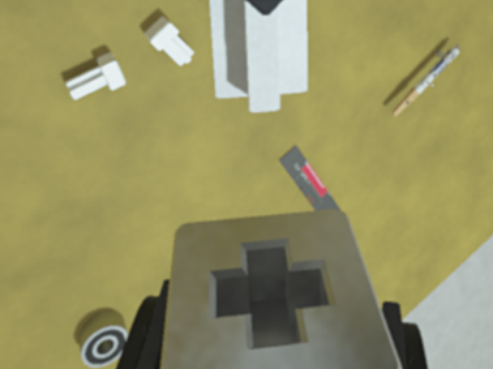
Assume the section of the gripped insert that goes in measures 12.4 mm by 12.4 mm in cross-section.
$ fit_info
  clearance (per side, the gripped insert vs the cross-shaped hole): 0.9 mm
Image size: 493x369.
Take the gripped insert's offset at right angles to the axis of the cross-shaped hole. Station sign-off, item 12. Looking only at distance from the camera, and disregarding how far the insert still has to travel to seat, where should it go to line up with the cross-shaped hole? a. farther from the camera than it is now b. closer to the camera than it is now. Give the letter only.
b
